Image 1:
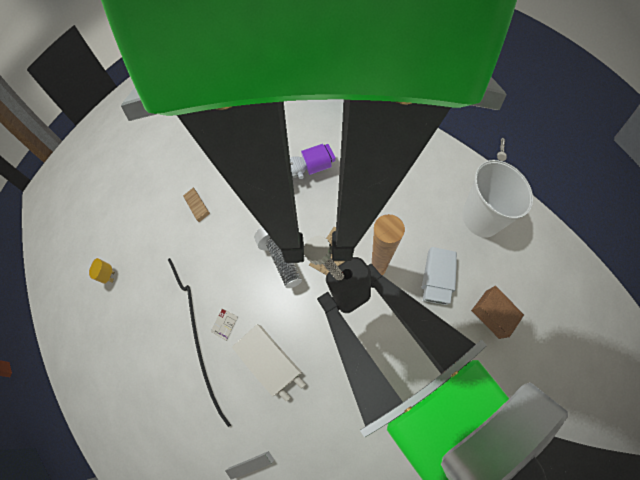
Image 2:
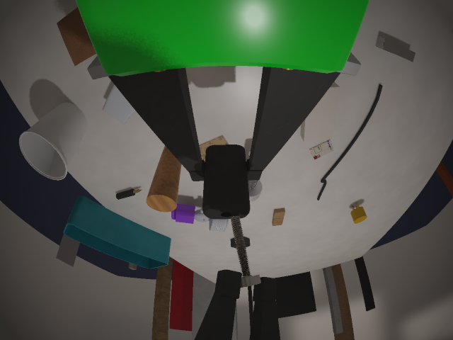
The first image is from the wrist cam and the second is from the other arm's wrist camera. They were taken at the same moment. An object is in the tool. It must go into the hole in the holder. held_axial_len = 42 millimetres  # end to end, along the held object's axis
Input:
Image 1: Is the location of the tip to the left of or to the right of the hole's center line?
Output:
Left
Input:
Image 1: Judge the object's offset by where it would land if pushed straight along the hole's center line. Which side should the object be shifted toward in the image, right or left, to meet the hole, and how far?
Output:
Right, 5.1 mm
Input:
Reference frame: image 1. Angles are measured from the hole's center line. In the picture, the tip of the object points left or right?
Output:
right
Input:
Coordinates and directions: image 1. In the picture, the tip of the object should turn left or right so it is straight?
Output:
left
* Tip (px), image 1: (339, 276)
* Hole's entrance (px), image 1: (347, 274)
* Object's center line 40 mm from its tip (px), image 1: (317, 249)
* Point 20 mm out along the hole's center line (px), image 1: (344, 261)
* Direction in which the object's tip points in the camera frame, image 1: [0.34, 0.45, 0.82]
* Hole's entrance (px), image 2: (226, 214)
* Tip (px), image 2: (234, 217)
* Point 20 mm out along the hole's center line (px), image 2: (227, 246)
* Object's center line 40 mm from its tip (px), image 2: (247, 281)
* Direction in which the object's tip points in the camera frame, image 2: [-0.17, -0.84, 0.51]
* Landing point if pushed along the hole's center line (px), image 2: (234, 215)
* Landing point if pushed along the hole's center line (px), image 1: (339, 277)
